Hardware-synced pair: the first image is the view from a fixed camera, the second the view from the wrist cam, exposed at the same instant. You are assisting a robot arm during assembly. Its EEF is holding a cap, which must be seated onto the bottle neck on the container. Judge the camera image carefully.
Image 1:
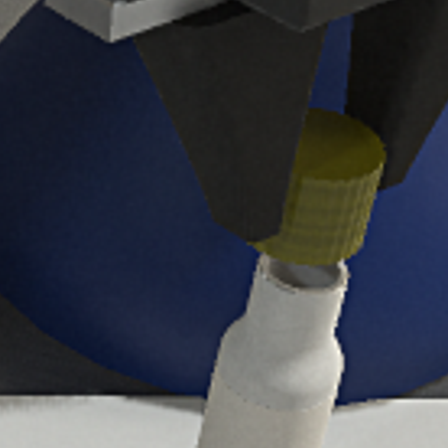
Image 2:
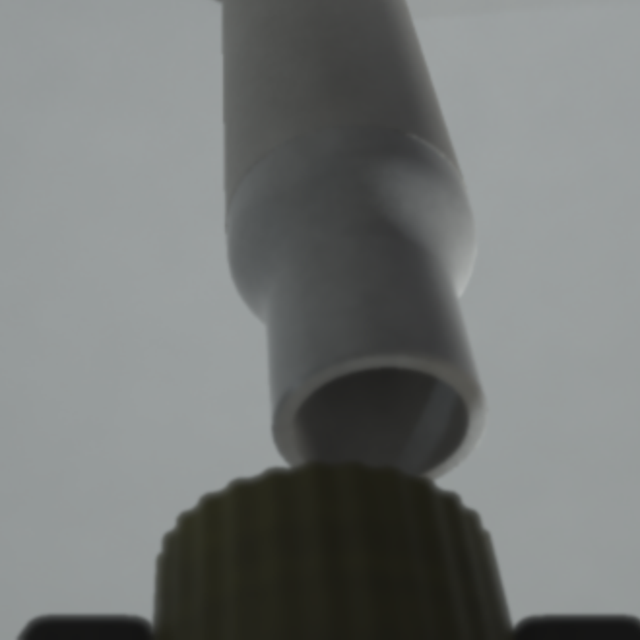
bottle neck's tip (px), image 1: (303, 267)
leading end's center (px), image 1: (298, 227)
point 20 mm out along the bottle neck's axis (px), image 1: (328, 166)
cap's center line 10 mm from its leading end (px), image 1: (311, 176)
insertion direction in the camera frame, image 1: [-0.06, 0.74, 0.67]
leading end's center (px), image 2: (323, 568)
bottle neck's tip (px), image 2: (379, 428)
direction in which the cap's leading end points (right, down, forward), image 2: [0.00, -0.59, 0.81]
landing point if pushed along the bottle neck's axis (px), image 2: (311, 436)
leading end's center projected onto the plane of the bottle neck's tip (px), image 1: (286, 278)
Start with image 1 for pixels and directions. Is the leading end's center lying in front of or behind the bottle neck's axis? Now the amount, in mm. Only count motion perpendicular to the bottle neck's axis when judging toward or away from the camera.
4.2 mm in front
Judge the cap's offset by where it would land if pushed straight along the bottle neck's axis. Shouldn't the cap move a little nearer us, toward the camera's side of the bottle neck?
No
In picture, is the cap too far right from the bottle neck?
No
